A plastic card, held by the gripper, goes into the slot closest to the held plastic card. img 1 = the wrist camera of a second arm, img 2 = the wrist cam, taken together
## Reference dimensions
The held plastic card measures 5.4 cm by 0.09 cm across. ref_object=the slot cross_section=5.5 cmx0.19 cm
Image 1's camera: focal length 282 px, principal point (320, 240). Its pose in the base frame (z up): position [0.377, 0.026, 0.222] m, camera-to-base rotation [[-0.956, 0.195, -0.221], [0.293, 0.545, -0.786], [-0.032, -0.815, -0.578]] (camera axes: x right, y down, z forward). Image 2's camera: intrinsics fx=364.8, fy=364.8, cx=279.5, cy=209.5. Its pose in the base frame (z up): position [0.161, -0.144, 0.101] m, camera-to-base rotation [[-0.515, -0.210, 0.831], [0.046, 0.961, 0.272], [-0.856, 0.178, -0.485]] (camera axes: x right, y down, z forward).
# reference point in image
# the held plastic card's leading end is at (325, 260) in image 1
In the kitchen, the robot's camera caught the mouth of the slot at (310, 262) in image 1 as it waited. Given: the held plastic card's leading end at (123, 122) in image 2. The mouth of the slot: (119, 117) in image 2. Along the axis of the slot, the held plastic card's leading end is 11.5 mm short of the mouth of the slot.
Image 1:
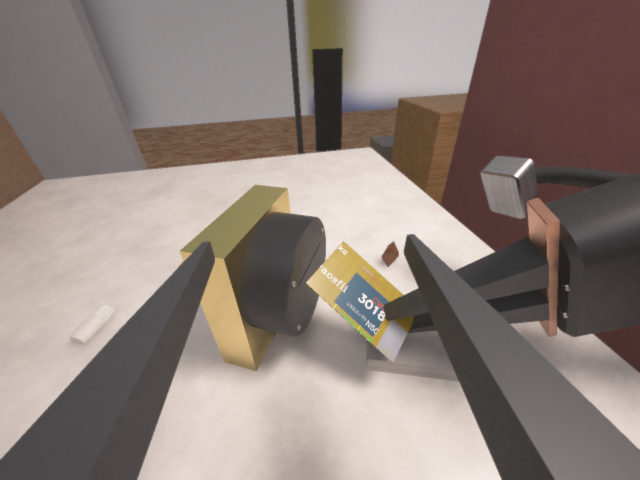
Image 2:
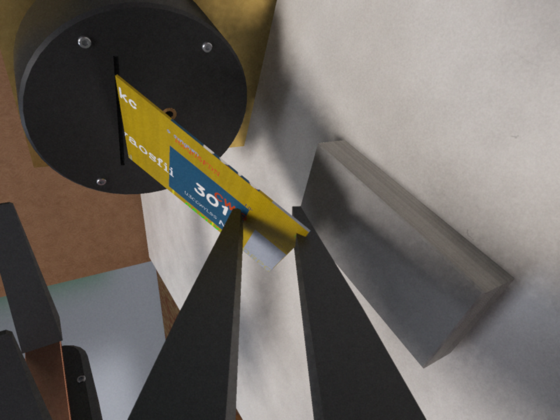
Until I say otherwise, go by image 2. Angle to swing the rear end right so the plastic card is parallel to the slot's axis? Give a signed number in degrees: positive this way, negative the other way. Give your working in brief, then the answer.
Tip at (123, 122)
50 mm back along its center line: (217, 198)
If it were straight, that would be at (156, 208)
The difference has a component of 64.4 px right
At about 2.76 px/mm, that's 64.4 / 2.76 = 23.3 mm
Its rear end leans asin(23.3 / 50) = 28° that way, so its tip points left
Final answer: -28
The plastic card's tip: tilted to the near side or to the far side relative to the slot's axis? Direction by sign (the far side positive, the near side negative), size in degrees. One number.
-22
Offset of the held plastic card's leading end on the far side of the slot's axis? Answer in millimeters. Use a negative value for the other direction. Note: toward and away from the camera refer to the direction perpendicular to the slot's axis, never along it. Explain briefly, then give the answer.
Image 2: tip at (123, 122), slot at (119, 117)
Image 1: tip at (325, 260), slot at (310, 262)
Let g be the gap along the axis, d the offset away from image 2's camera, and s the offset to the right in image 2
s ≈ 0.7 mm
In image 2 it looks 2.3 mm out along the axis: 0.57 g + 0.82 d = 2.3
In image 1 it looks 12.0 mm out along the axis: 0.96 g - 0.15 d + 0.23 s = 12.0
Solving: g = 11.5 mm, d = -5.2 mm
Final answer: -5.2
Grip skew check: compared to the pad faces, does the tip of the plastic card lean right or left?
Left
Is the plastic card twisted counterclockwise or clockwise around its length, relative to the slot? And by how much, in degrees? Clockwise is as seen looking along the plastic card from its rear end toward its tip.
Counterclockwise, 12°
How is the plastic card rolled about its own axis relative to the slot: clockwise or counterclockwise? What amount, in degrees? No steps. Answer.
Counterclockwise, 12°
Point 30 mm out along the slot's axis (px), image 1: (346, 269)
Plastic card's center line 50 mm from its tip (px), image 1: (372, 302)
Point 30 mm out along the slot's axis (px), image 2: (136, 160)
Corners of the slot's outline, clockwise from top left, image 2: (113, 57), (118, 57), (124, 164), (120, 164)
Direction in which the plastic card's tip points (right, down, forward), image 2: [-0.78, -0.63, 0.04]
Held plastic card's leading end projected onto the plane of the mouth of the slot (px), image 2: (117, 106)
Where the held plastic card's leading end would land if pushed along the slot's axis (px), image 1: (312, 258)
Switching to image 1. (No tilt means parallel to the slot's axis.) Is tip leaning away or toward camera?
toward
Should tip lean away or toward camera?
away
